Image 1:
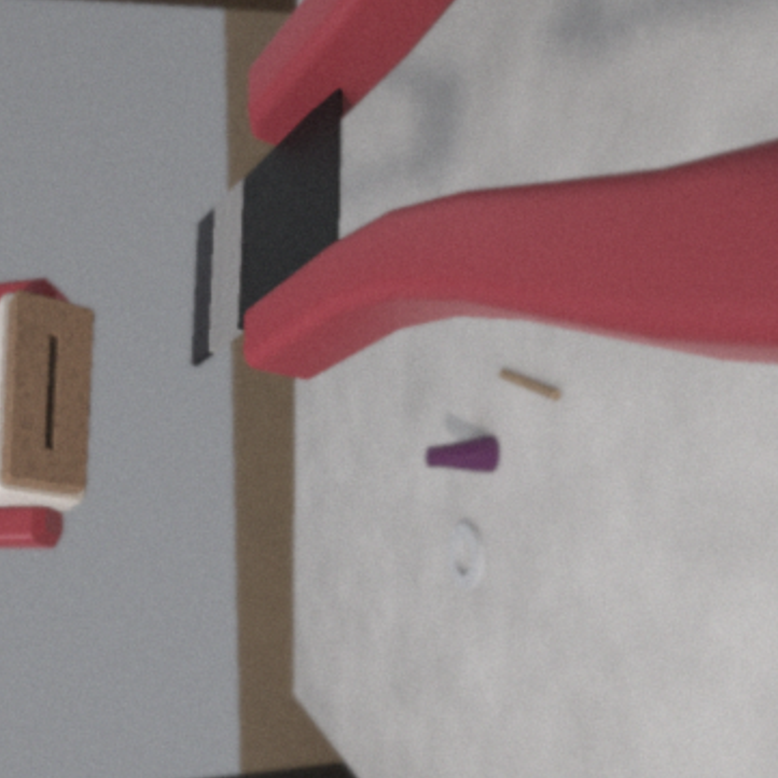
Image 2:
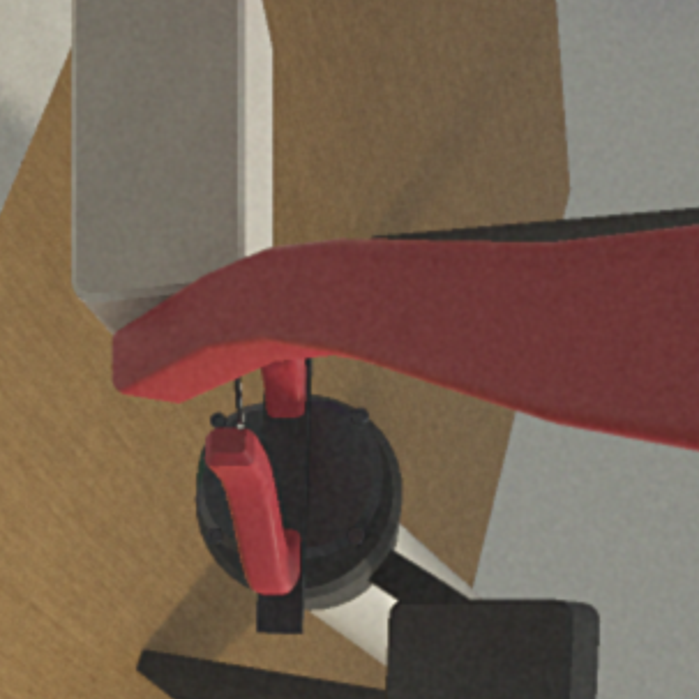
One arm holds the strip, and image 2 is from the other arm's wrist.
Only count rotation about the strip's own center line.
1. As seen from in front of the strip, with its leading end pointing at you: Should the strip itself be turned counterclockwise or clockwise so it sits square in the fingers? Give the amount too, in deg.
6.1° clockwise
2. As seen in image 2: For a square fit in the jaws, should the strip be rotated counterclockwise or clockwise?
clockwise
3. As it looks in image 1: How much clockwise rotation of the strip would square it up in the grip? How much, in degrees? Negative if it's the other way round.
-6.1
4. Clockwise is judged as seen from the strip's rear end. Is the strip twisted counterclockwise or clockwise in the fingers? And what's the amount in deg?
6.1° clockwise
